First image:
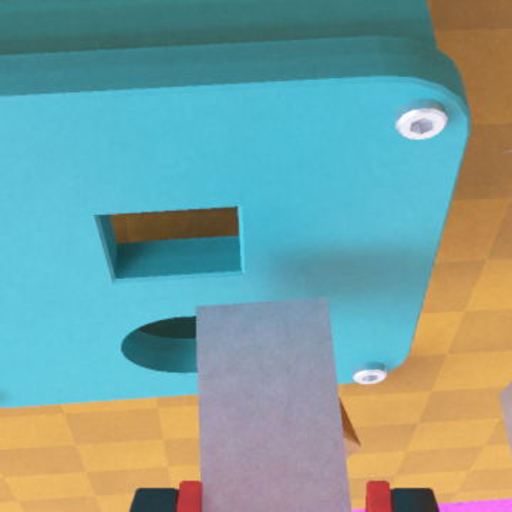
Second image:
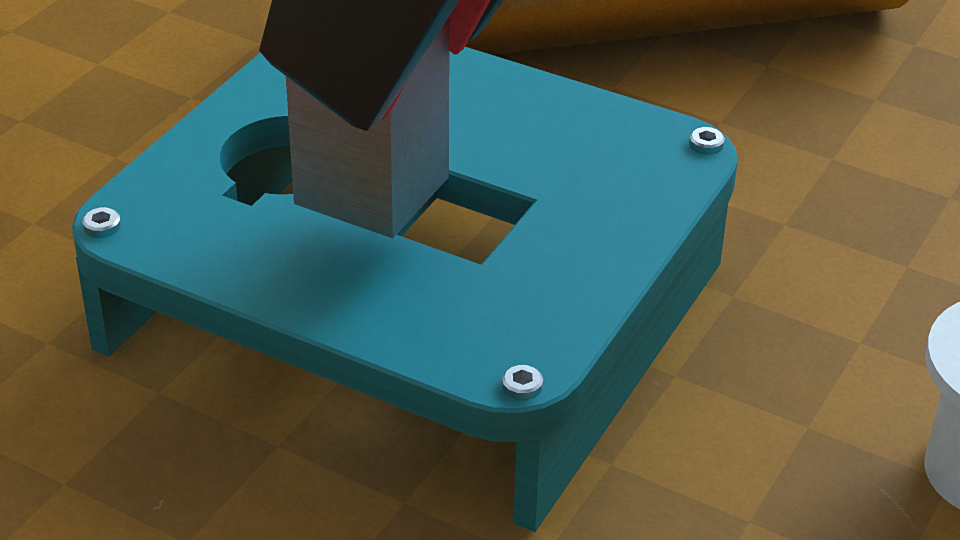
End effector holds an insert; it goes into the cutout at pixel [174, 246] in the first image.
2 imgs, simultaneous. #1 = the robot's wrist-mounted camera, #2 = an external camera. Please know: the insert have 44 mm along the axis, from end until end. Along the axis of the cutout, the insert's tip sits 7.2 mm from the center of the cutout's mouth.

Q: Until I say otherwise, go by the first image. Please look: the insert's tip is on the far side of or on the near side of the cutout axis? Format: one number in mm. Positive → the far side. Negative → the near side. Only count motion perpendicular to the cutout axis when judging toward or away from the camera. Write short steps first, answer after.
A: The first image: leading end at (263, 329), cutout at (174, 246)
The second image: leading end at (372, 190), cutout at (458, 213)
Let g be the gap along the axis, d the offset away from the first image's camera, and s the offset to the right in the first image
s ≈ 9.4 mm
In the first image it looks 9.5 mm out along the axis: 0.87 g + 0.49 d - 0.02 s = 9.5
In the second image it looks -10.7 mm across the axis (right is positive): -0.87 d - 0.5 s = -10.7
Solving: g = 7.3 mm, d = 6.9 mm
Answer: +6.9
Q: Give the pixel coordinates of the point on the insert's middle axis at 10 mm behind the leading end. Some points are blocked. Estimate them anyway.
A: (269, 417)
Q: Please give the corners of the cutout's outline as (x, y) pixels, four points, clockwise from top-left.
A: (98, 216), (238, 208), (241, 273), (115, 282)
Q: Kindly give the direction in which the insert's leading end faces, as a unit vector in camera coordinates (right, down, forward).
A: [-0.08, -0.81, 0.59]
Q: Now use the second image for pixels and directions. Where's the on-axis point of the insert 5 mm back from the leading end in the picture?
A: (371, 158)
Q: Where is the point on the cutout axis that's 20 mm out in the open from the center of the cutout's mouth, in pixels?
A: (459, 84)
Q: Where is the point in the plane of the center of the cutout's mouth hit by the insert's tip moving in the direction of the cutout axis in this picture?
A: (373, 235)
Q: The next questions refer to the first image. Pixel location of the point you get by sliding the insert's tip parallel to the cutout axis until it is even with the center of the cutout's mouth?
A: (258, 272)
